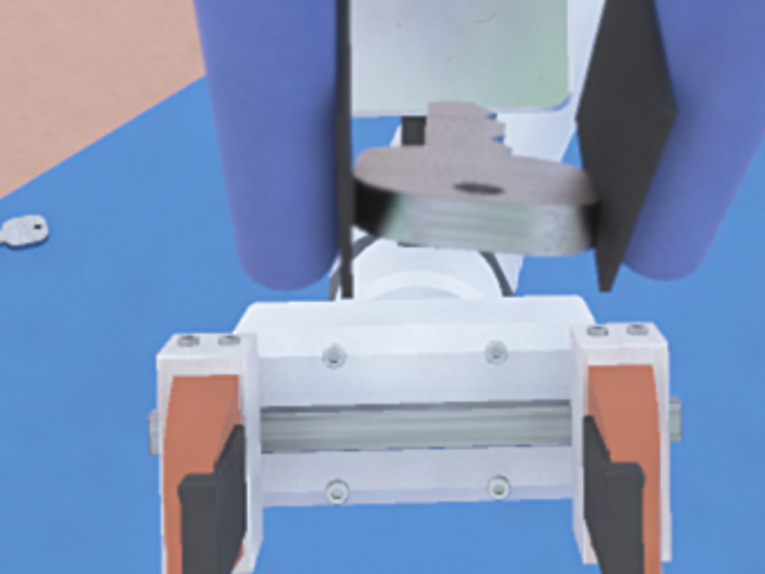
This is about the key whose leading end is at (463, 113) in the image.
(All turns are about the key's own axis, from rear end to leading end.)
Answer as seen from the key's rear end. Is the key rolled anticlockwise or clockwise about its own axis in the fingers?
Clockwise
